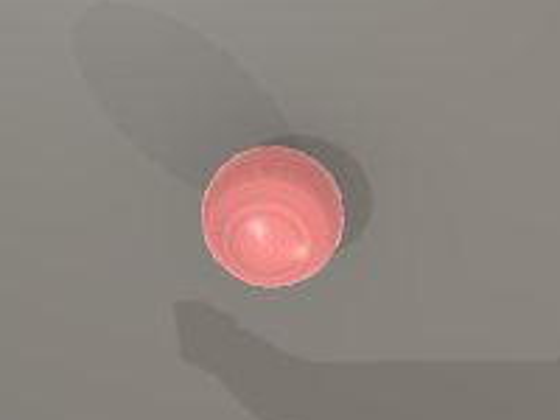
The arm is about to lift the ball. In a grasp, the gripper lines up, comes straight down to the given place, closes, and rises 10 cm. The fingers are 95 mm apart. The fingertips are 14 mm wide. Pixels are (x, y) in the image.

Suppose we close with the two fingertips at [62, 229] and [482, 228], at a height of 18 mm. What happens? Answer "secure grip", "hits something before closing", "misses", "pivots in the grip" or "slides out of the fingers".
secure grip
